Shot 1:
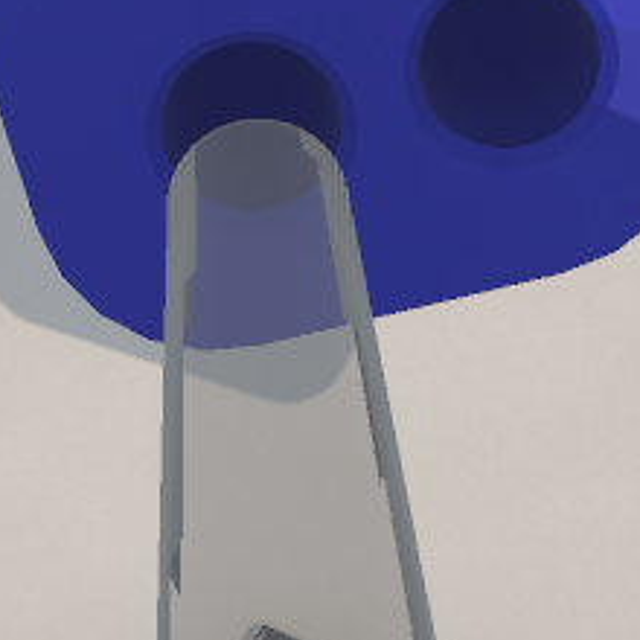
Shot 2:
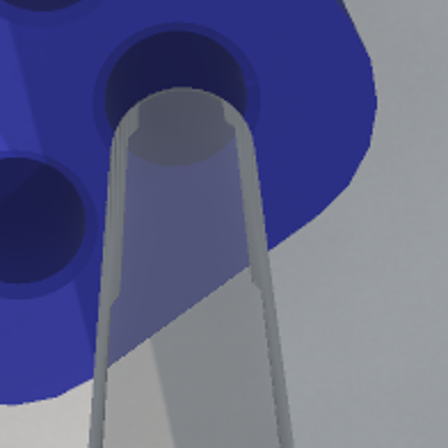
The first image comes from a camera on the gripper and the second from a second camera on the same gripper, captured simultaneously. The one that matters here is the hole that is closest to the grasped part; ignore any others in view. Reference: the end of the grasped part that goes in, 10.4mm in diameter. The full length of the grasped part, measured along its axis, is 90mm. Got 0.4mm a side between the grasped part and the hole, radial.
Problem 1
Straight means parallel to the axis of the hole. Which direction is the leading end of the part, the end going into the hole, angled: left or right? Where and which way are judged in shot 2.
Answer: right
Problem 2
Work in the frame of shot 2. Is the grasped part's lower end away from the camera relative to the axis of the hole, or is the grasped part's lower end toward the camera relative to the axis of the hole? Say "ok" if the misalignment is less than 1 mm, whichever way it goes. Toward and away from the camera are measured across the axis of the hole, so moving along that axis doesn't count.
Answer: ok
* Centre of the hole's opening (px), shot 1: [251, 133]
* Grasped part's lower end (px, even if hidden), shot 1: [257, 199]
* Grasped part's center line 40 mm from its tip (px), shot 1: [286, 537]
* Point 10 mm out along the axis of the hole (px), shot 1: [254, 193]
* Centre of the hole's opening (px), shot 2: [176, 103]
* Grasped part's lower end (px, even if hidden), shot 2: [182, 151]
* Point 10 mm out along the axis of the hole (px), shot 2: [182, 149]
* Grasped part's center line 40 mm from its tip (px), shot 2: [190, 432]
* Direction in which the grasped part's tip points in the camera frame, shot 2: [0.04, -0.45, 0.89]
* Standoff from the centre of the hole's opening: 10.9 mm
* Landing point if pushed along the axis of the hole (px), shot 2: [175, 102]
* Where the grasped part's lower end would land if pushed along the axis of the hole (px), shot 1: [253, 133]
